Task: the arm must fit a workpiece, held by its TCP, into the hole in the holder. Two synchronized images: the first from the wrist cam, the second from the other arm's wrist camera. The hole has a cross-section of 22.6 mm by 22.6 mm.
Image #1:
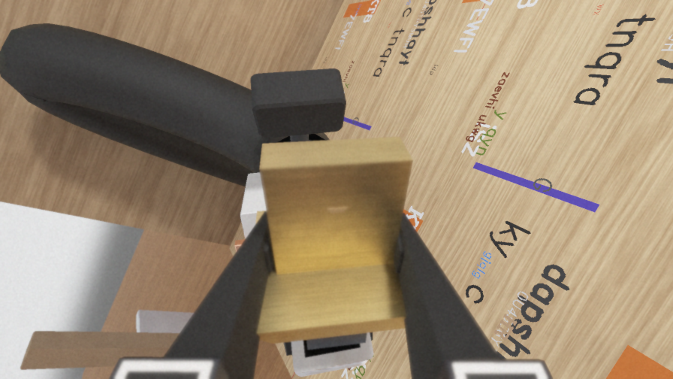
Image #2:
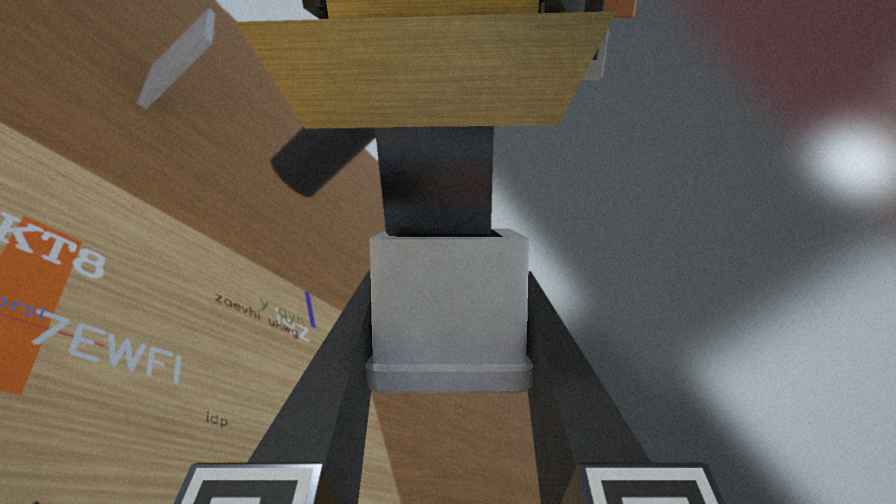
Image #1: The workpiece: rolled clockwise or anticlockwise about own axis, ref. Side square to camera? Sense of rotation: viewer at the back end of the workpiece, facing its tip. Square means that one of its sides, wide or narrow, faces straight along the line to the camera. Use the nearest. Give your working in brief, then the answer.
Across its tip, its midline runs from [307, 323] to [358, 317]
Square to the camera, that would run from [307, 320] to [359, 320]
So it's rolled about 7° anticlockwise
=> Anticlockwise
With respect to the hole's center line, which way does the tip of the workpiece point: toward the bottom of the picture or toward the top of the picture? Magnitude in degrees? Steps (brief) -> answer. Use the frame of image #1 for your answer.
Tip at [333, 320]
50 mm back along its center line: [334, 235]
If it were straight, that would be at [341, 294]
The difference has a component of 62.6 px toward the top of the picture
At about 3.37 px/mm, that's 62.6 / 3.37 = 18.6 mm
Its back end leans asin(18.6 / 50) = 22° that way, so its tip points toward the bottom of the picture
=> 22 degrees down
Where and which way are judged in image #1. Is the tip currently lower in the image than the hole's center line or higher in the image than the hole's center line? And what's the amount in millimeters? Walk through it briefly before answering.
Tip at [333, 320], hole at [328, 322]
Gap along the axis ≈ 4.1 mm
Pushed straight in, it lands at [333, 321]
Its miss has a component of 0.9 px toward the top of the picture
Scale that way ≈ 2.58 px/mm
Offset = 0.9 / 2.58 = 0.3 mm
=> 0.3 mm higher
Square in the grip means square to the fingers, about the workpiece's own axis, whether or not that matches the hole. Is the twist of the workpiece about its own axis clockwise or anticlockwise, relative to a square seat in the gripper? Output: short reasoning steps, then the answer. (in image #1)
Across its tip, its midline runs from [307, 323] to [358, 317]
Square in the fingers, that would run from [307, 320] to [359, 320]
So it's rolled about 7° anticlockwise
=> Anticlockwise
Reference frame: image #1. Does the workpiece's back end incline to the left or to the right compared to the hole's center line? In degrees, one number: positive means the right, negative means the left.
-2
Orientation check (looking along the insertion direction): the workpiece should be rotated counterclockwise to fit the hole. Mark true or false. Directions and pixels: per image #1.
True
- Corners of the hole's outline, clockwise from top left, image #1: [298, 299], [350, 290], [360, 347], [304, 357]
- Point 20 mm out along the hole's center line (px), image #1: [330, 315]
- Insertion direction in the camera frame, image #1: [-0.05, 0.50, 0.87]
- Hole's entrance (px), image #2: [449, 232]
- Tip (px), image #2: [441, 215]
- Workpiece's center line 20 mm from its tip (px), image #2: [438, 128]
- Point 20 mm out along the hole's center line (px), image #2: [449, 145]
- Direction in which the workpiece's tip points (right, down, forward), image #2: [0.02, 0.88, 0.48]
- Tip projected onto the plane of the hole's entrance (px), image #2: [441, 232]
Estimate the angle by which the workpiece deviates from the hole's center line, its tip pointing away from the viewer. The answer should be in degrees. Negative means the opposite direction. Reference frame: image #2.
22
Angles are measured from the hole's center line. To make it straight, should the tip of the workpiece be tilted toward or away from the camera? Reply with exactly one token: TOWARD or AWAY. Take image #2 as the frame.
TOWARD
